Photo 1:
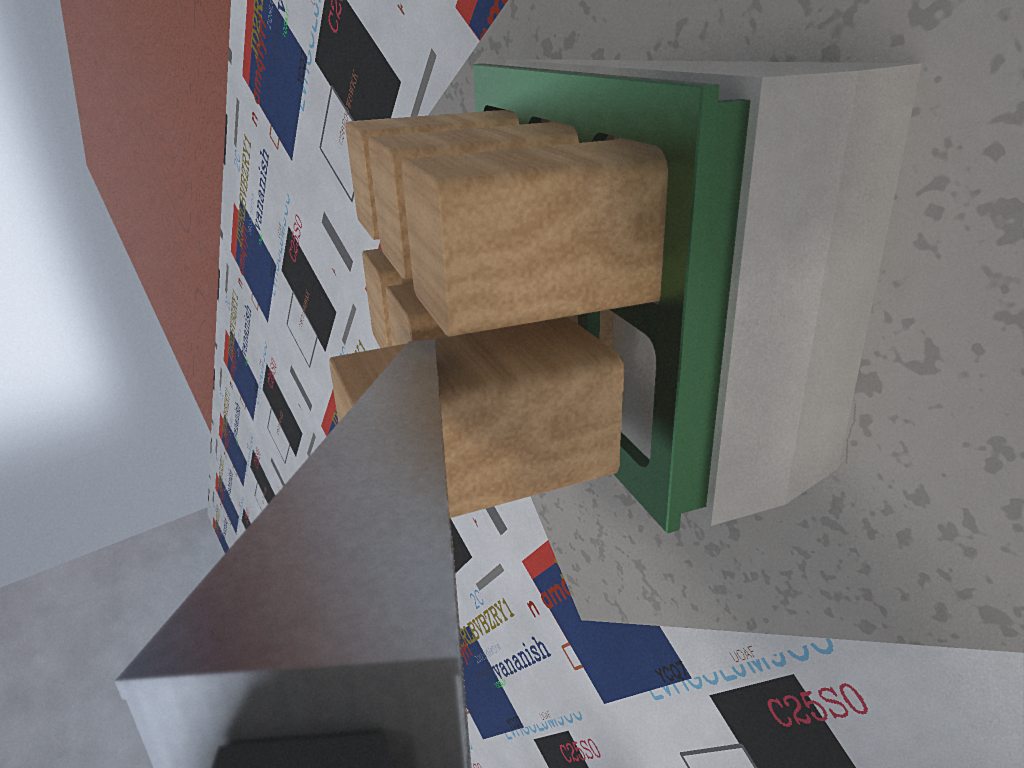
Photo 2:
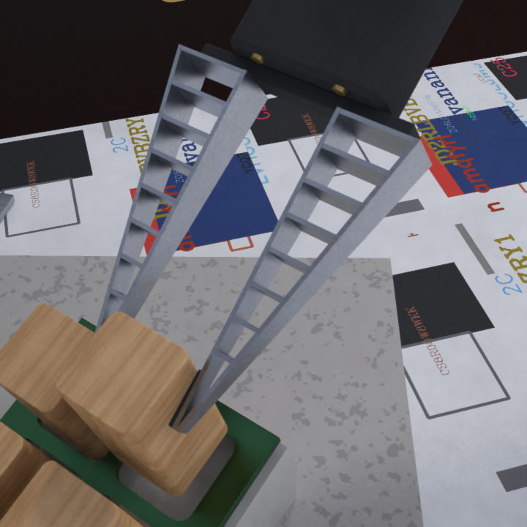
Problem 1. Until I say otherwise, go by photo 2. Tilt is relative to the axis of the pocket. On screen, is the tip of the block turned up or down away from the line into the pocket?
down
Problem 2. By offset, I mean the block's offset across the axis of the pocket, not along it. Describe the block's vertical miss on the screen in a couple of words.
Too far up
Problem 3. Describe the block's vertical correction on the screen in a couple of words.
Move it down
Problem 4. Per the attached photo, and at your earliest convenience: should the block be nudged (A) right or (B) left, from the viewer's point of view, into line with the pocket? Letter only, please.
B
